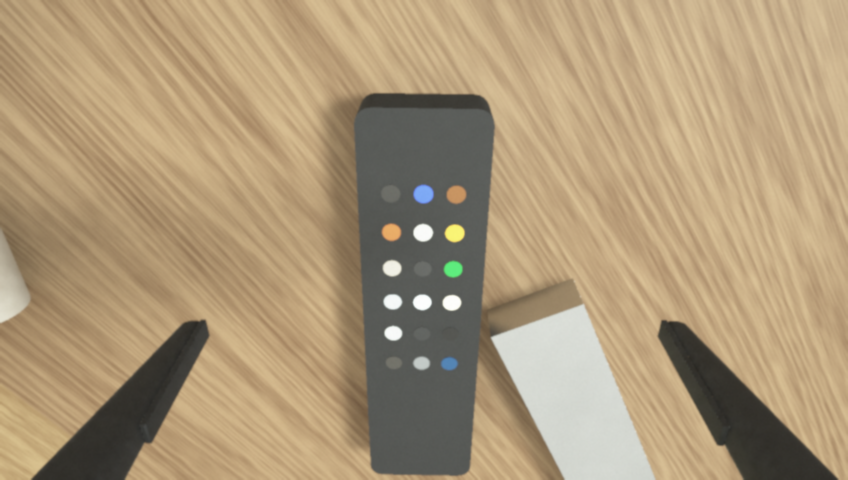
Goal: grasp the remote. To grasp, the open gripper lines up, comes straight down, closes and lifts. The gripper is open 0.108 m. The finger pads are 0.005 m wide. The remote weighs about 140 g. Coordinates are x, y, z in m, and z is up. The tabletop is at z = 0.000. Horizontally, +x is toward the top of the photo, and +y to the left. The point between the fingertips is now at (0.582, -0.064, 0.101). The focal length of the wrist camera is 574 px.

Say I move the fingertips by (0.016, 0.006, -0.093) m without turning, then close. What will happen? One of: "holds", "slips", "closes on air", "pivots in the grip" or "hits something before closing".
holds

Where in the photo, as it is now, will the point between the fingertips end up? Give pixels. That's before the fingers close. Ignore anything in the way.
(416, 137)

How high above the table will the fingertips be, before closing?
0.008 m
